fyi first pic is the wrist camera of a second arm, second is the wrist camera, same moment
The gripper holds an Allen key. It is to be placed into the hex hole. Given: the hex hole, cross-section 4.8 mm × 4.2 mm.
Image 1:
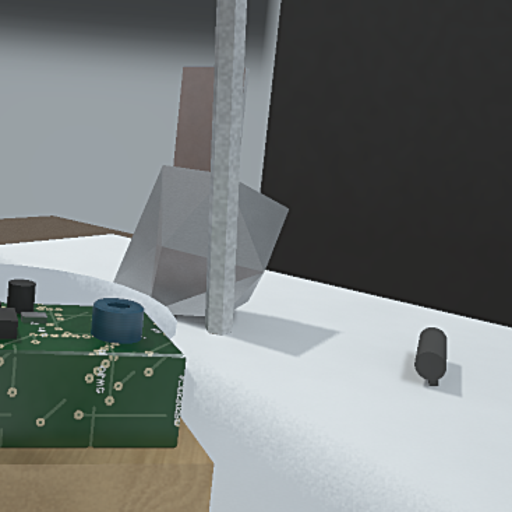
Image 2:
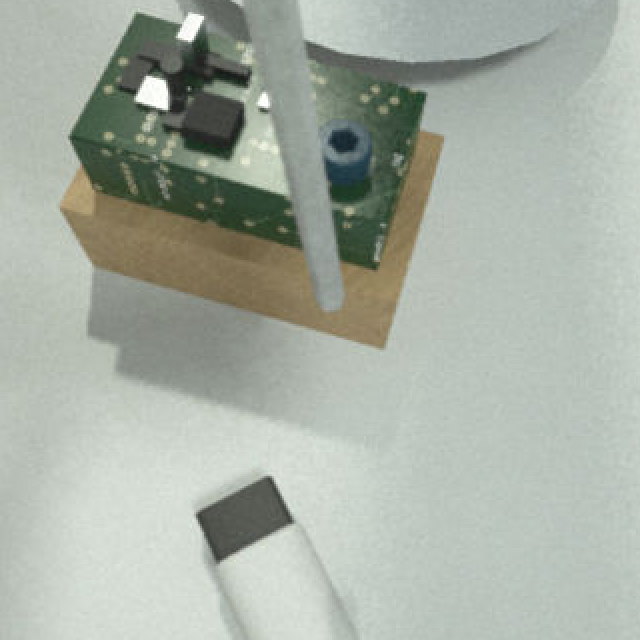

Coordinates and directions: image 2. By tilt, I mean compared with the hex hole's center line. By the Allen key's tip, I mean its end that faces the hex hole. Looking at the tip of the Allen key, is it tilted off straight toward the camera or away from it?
Away
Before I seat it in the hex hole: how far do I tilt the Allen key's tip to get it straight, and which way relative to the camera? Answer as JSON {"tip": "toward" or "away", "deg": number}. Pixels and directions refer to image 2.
{"tip": "toward", "deg": 2}
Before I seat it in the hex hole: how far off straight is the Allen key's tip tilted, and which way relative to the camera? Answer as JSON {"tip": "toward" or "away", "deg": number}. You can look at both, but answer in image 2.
{"tip": "away", "deg": 2}
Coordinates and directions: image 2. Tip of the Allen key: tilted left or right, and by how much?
Right by 6°
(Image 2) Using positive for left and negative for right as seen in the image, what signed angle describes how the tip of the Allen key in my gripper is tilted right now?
-6°
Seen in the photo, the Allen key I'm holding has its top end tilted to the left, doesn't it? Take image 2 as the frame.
Yes
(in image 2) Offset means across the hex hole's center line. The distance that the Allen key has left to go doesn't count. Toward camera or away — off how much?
31.4 mm toward the camera.
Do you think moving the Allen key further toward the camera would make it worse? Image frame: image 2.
Yes
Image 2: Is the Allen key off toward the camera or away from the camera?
toward the camera
